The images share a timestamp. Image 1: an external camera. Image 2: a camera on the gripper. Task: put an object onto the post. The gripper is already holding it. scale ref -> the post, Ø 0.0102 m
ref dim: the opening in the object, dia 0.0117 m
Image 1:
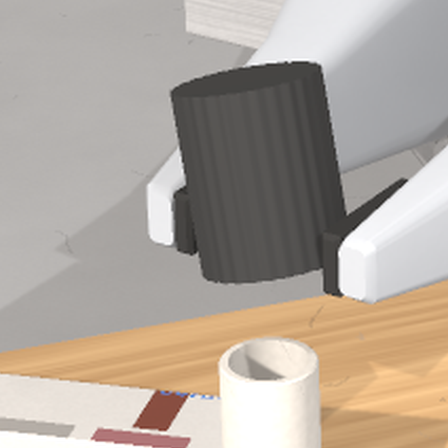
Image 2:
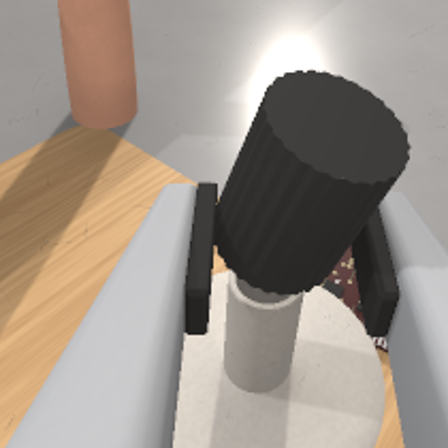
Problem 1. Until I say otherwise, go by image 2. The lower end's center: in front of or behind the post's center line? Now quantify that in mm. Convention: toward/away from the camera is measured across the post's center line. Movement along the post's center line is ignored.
In front, 2 mm

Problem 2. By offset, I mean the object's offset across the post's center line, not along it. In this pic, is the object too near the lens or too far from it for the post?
Too near

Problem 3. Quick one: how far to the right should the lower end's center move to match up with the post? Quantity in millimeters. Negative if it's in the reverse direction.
0

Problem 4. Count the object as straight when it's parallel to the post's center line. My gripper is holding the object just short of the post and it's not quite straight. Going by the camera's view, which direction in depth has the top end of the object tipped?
Toward the camera

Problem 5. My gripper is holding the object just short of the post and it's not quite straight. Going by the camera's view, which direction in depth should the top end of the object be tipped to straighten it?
Away from the camera

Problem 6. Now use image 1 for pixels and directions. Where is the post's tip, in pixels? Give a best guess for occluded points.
x=268, y=360

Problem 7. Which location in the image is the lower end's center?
x=277, y=261

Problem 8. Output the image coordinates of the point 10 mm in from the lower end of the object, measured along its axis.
x=261, y=165

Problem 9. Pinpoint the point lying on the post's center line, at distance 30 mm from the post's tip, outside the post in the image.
x=258, y=89

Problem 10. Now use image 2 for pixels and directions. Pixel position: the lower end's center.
x=274, y=235

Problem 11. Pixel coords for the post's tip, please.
x=267, y=276

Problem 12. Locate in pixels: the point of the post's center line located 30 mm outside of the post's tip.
x=289, y=82

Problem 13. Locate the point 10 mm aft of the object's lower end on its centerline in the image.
x=305, y=181

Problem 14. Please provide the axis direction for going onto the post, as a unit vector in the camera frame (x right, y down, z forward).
[-0.11, 0.82, 0.56]

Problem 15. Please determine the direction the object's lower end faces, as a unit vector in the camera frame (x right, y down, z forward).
[-0.35, 0.72, 0.60]

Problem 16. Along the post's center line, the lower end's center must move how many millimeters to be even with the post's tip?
10 mm

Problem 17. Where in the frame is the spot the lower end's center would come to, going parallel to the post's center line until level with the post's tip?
x=268, y=291

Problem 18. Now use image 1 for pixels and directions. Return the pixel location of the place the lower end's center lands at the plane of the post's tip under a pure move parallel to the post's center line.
x=280, y=350

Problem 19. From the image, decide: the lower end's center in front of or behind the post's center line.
Behind

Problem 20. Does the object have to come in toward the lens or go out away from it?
in
